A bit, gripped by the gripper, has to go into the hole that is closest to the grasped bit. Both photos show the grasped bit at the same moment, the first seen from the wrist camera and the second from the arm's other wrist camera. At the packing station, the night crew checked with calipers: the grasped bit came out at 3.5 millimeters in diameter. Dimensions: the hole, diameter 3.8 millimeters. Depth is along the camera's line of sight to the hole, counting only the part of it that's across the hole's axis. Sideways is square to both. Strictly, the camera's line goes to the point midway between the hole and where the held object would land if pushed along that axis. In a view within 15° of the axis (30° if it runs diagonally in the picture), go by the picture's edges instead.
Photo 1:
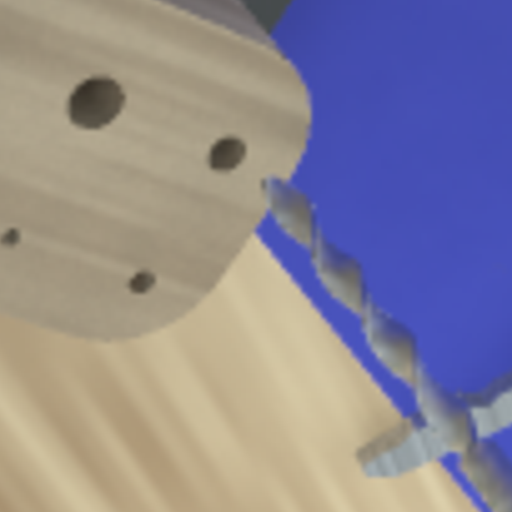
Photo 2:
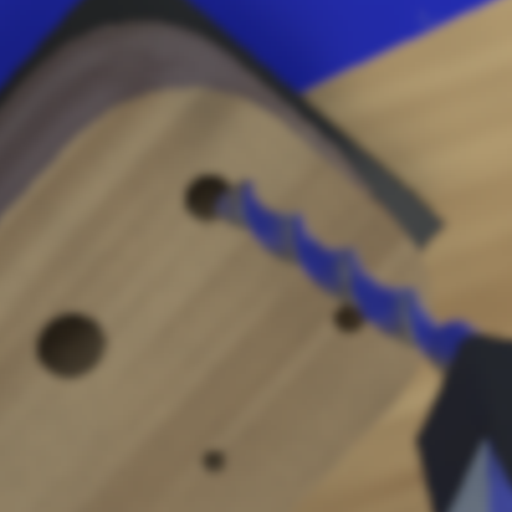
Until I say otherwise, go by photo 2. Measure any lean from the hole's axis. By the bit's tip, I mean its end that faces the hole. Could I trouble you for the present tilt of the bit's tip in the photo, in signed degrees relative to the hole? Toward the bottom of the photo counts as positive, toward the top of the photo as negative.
+4°
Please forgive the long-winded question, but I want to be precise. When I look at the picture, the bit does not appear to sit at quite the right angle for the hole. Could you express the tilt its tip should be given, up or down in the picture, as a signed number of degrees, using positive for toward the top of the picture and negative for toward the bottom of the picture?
+4°
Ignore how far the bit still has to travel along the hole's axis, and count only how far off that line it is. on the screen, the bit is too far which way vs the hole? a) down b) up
b
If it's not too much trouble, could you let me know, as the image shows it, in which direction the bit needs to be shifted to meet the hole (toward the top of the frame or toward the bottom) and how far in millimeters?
Toward the bottom of the frame, 2.1 mm
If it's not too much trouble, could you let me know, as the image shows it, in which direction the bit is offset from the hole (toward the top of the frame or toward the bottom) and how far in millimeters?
Toward the top of the frame, 2.1 mm
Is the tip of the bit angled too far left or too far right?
Too far left
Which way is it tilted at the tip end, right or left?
left
